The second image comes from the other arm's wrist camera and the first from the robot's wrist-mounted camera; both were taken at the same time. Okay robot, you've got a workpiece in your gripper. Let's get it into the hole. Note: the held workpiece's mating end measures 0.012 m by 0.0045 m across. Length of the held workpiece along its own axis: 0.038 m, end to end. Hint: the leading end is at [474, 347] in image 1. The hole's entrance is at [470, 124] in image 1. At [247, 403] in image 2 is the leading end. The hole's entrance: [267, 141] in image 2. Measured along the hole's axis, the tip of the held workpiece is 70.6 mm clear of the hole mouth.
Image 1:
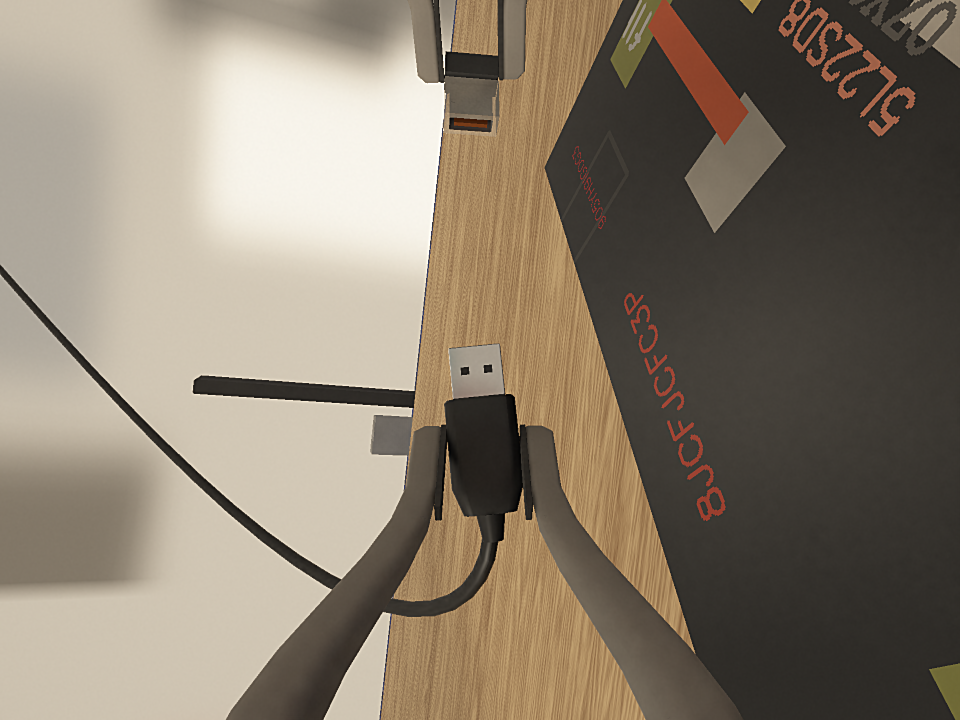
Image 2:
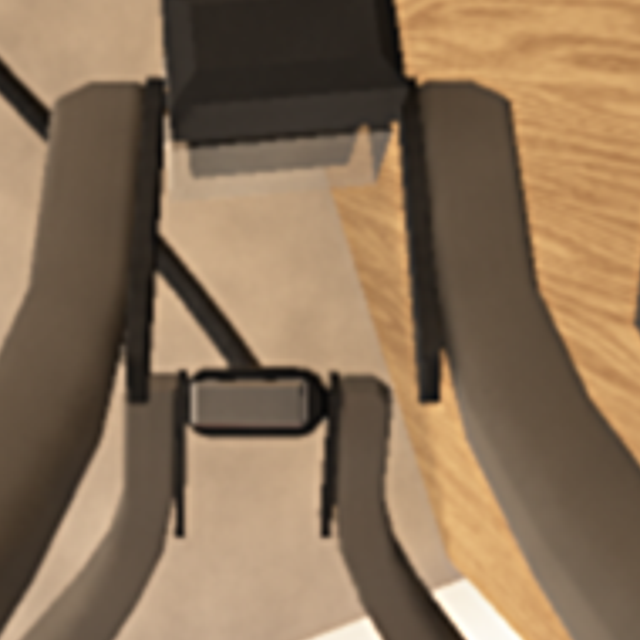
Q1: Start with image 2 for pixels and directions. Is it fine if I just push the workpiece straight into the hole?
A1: No. Tilt the workpiece's rear end 3 degrees to the left and 11 degrees toward the viewer, pivoting on its leading end. Twist it 6 degrees clockwise, as seen from its rear end. Shift the workpiece 2.3 mm to the left and 6.8 mm away from the viewer. Then push it straight in.
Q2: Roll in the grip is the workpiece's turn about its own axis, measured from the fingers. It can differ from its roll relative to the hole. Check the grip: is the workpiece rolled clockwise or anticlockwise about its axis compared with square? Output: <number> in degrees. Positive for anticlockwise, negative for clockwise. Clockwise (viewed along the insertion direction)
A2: -1
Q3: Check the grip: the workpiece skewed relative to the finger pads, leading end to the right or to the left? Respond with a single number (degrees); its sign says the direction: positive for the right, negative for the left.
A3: -6
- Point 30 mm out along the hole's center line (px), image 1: [470, 215]
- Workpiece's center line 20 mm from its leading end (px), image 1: [482, 432]
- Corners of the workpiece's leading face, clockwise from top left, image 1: [448, 347], [500, 342], [499, 346], [449, 351]
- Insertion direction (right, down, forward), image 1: [-0.01, -0.95, 0.32]
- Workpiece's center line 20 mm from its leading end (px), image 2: [257, 401]
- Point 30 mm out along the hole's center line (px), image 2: [252, 242]
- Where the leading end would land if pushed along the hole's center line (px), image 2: [282, 233]
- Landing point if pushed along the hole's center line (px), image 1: [474, 106]
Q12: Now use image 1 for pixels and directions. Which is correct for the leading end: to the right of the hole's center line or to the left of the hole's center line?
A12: Right
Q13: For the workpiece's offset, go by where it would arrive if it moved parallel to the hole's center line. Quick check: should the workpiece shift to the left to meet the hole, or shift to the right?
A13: It should shift to the left.
